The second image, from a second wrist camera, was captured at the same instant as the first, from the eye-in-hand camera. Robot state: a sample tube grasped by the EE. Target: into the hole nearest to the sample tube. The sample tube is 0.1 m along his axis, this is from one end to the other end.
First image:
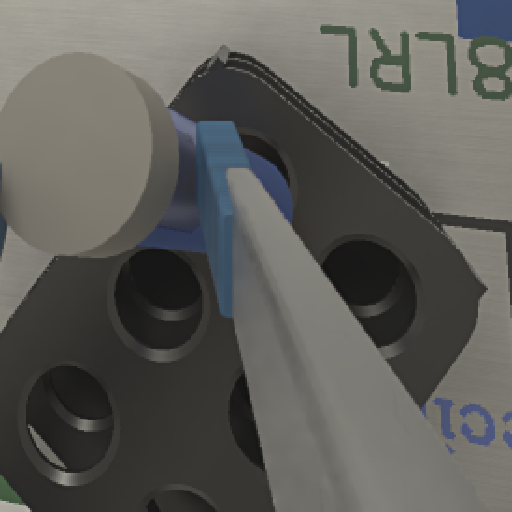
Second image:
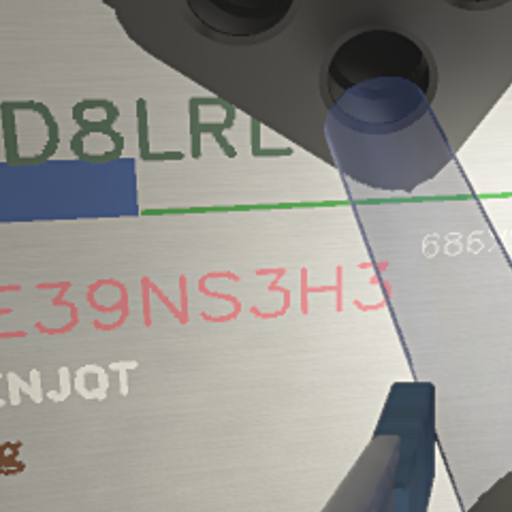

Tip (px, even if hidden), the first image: (247, 204)
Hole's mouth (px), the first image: (244, 183)
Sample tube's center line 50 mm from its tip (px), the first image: (180, 182)
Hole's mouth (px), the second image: (379, 80)
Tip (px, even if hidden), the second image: (375, 115)
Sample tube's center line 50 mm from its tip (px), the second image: (453, 290)
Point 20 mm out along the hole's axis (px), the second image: (380, 110)
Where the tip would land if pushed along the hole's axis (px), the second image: (374, 82)
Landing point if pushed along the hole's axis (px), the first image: (248, 180)

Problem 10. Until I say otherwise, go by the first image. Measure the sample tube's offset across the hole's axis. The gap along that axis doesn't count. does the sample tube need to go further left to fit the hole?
yes

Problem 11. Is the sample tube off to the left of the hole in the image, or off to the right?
It's off to the right.

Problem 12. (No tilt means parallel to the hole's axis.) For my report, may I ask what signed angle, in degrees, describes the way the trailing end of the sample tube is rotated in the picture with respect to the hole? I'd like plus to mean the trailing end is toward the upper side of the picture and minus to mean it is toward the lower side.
+19°

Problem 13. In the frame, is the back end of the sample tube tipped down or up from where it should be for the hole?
up

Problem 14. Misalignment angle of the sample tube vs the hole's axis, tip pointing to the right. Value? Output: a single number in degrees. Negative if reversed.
+14
